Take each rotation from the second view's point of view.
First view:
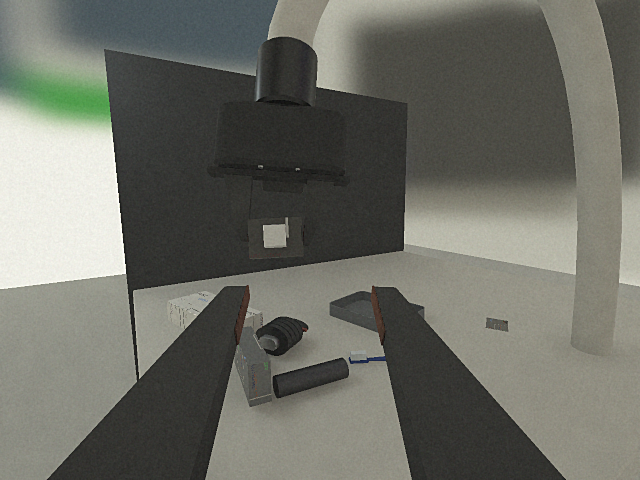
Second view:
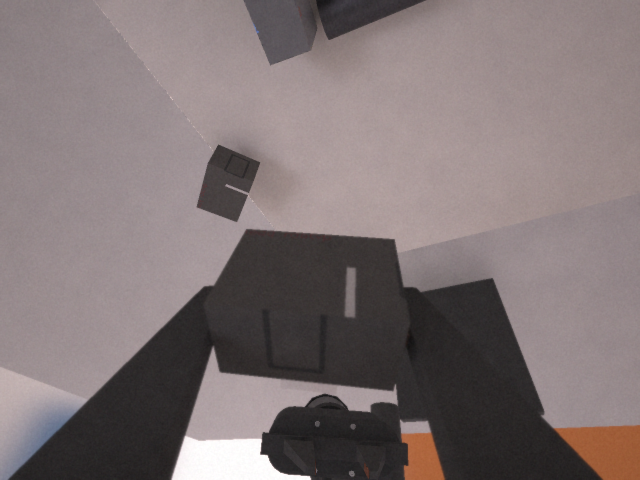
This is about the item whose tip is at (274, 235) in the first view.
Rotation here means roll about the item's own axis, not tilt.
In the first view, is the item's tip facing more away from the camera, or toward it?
toward
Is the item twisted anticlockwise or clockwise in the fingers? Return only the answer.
clockwise
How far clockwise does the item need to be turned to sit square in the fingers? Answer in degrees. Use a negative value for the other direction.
-6.7
